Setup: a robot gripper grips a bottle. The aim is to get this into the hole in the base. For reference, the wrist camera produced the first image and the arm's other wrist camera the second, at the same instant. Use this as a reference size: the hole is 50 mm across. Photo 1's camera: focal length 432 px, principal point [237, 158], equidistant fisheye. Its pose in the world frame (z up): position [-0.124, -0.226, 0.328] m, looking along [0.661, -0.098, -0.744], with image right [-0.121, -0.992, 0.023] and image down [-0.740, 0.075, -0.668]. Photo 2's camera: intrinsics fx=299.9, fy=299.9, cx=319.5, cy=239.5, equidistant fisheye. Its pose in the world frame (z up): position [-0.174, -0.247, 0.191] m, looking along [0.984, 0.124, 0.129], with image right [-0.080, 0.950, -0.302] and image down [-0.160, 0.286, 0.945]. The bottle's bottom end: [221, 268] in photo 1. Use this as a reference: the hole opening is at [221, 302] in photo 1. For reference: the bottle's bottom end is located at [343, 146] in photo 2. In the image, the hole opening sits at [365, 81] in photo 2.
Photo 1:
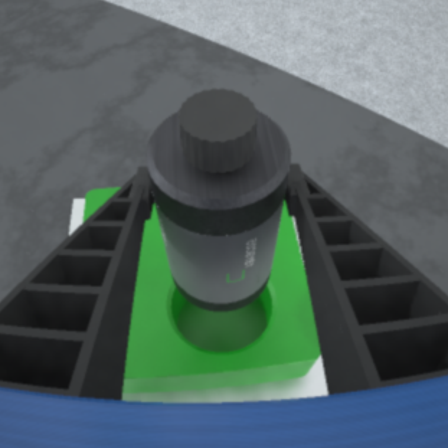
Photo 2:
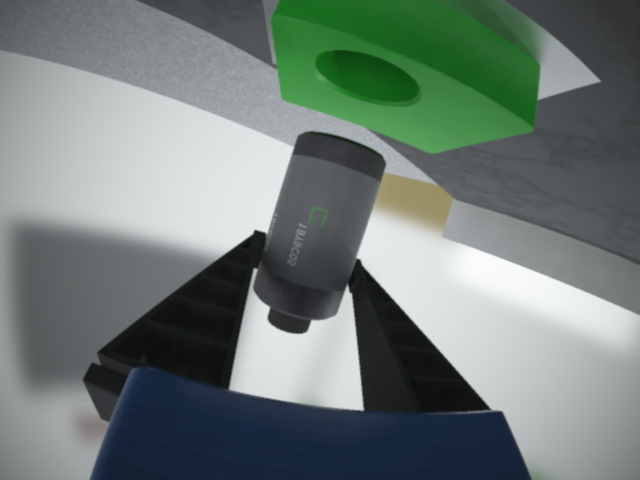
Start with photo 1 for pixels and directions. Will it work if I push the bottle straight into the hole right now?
Yes. It's lined up and straight, so guide it straight in.
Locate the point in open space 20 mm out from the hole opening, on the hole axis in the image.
[221, 285]
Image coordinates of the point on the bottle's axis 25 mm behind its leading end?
[220, 237]
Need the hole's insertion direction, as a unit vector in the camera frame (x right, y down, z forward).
[-0.02, 0.67, 0.74]
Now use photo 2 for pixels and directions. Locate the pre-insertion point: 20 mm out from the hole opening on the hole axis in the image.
[352, 119]
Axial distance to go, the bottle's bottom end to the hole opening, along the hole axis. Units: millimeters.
33.2 mm
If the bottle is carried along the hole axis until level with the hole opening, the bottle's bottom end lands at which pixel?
[363, 82]
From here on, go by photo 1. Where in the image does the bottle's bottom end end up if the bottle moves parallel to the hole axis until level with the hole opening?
[221, 298]
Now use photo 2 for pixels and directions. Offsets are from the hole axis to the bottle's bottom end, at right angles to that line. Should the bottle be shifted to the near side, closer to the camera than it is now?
Yes
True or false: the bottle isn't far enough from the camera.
False
